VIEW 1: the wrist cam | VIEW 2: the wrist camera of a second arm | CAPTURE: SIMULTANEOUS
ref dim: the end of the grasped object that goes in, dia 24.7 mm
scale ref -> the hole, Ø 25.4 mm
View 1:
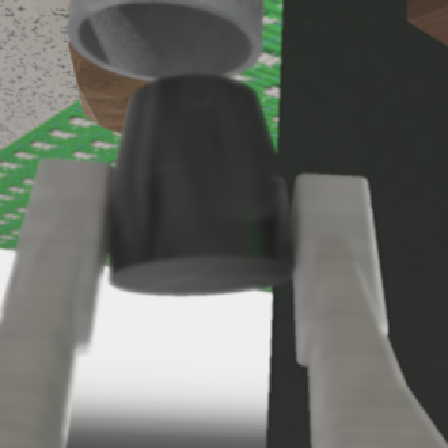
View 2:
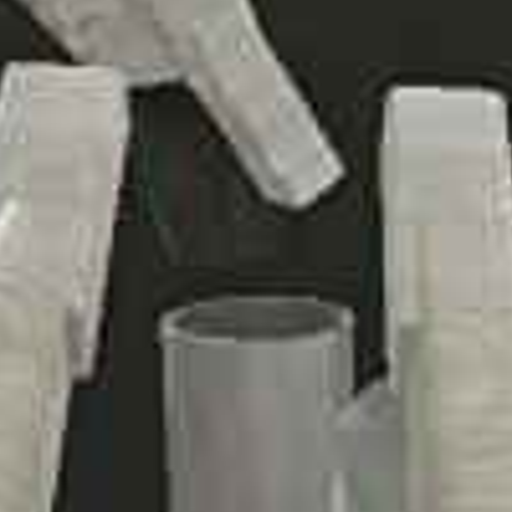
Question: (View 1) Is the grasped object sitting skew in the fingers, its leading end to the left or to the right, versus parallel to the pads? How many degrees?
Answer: 6° left
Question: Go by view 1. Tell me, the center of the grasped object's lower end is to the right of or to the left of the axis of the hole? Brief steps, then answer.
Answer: Leading end at [193, 102], hole at [166, 44]
Gap along the axis ≈ 9.2 mm
Pushed straight in, it lands at [197, 42]
Its miss has a component of 30.9 px to the right
Scale that way ≈ 6.9 px/mm
Offset = 30.9 / 6.9 = 4.5 mm
So: right
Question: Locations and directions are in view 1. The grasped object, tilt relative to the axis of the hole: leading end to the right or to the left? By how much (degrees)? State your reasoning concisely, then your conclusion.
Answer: Leading end at [193, 102]
20 mm back along its center line: [201, 237]
If it were straight, that would be at [186, 238]
The difference has a component of 14.1 px to the right
At about 7.16 px/mm, that's 14.1 / 7.16 = 2.0 mm
Its tail end leans asin(2.0 / 20) = 6° that way, so its leading end points to the left
So: 6° left
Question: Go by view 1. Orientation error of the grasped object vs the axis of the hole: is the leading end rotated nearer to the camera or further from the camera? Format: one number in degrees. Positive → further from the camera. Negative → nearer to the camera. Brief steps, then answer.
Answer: Leading end at [193, 102]
20 mm back along its center line: [201, 237]
If it were straight, that would be at [186, 238]
The difference has a component of 1.2 px nearer to the camera
At about 1.59 px/mm, that's 1.2 / 1.59 = 0.8 mm
Its tail end leans asin(0.8 / 20) = 2° that way, so its leading end points further from the camera
So: 2
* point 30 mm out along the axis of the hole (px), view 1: [154, 244]
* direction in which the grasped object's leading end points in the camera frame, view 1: [-0.07, -0.98, 0.17]
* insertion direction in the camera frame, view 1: [0.04, -0.99, 0.14]
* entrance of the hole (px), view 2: [257, 318]
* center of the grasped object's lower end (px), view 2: [233, 253]
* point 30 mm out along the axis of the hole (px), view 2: [252, 115]
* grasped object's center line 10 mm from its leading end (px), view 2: [226, 187]
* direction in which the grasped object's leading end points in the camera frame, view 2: [0.09, 0.98, 0.16]
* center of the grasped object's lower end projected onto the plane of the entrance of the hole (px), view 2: [234, 313]
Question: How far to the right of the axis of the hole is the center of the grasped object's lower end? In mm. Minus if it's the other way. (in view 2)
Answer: -3.4
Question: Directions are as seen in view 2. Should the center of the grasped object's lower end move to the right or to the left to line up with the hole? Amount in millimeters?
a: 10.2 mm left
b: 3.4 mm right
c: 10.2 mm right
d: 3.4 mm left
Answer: b
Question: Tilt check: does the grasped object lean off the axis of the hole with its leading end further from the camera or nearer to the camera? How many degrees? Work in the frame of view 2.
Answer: 4° nearer
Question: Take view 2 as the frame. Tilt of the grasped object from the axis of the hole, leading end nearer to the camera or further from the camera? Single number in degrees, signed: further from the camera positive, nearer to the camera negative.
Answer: -4
